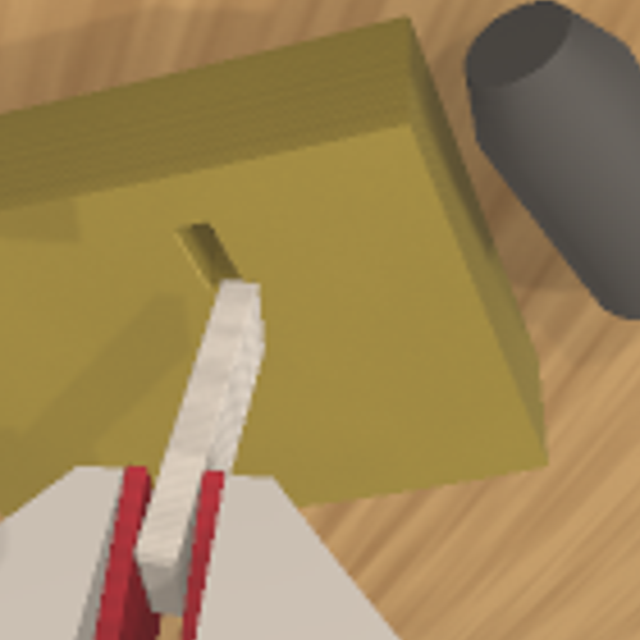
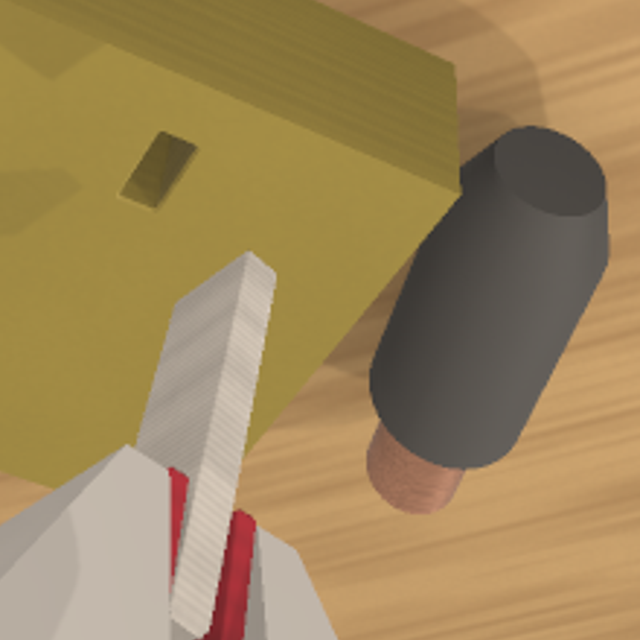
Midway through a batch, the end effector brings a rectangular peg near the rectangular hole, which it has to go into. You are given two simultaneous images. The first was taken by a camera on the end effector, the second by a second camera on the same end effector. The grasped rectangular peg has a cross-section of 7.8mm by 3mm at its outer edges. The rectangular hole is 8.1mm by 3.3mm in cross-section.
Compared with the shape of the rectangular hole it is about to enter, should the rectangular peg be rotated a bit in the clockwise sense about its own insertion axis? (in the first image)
No

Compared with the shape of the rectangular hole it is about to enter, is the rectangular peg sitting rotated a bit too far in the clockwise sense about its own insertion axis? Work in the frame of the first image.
Yes

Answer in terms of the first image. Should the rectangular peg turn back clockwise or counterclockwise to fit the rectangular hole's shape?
counterclockwise

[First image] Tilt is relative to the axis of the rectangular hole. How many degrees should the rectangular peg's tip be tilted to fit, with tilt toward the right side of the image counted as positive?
-7°

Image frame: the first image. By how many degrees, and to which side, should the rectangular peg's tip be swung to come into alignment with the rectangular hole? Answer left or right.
7 degrees, left

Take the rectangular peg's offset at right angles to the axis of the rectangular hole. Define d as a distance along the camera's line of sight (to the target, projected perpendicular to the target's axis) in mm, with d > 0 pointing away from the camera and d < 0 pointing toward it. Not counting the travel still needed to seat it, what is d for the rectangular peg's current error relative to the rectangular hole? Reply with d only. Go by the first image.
-5.8

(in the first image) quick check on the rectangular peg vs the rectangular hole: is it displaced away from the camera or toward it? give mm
toward the camera, 5.8 mm

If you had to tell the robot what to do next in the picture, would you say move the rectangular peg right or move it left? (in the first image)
I'd say move it left.

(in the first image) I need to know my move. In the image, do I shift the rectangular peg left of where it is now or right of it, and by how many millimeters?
Left of it, 3.8 mm

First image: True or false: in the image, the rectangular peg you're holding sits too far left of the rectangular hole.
False
